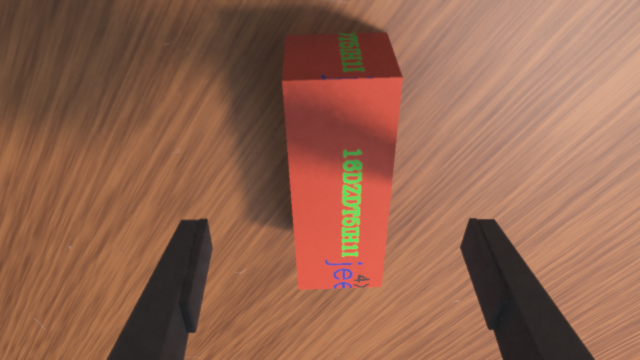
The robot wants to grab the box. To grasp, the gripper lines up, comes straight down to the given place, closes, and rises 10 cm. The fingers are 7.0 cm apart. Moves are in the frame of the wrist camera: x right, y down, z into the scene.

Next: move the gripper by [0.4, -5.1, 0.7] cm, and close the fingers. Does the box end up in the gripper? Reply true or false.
true
